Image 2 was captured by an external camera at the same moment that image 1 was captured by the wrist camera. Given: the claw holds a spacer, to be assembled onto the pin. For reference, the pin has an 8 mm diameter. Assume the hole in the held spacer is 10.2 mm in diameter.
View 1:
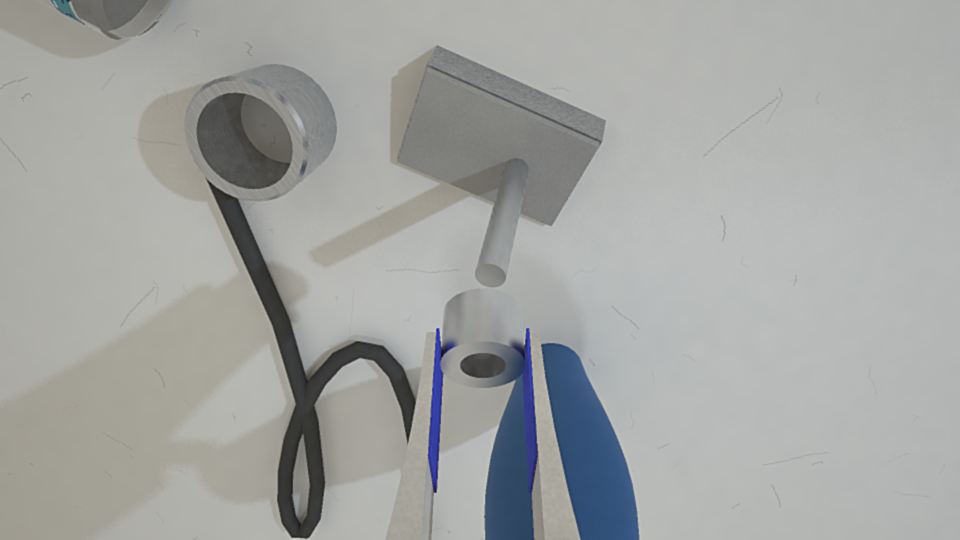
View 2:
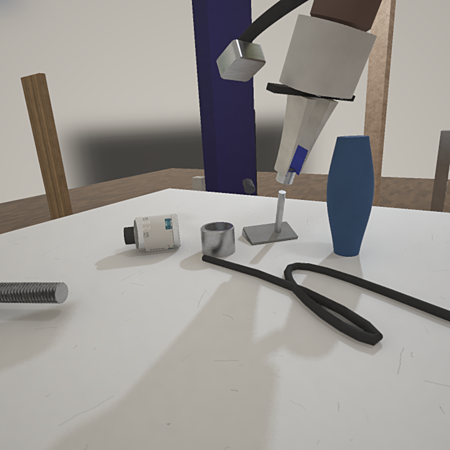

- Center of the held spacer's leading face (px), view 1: [482, 313]
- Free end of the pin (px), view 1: [490, 275]
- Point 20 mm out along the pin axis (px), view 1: [476, 333]
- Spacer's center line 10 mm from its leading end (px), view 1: [482, 348]
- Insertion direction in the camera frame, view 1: [0.17, -0.64, 0.75]
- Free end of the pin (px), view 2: [282, 192]
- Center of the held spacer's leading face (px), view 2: [283, 180]
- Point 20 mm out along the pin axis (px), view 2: [284, 175]
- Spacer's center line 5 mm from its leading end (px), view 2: [285, 176]
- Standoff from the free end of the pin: 13.4 mm
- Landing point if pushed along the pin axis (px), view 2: [282, 191]
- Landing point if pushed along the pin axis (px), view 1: [491, 275]

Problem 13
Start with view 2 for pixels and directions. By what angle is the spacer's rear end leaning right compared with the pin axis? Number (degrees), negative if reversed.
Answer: +12

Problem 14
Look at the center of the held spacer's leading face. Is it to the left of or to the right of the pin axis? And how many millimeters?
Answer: Right, 0.3 mm

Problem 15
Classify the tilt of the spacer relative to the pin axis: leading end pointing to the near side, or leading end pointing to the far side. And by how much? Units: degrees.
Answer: Near side, 2°

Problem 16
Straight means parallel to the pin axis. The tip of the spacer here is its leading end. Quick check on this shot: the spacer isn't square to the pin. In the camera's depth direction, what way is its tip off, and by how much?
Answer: Toward the camera, 2°
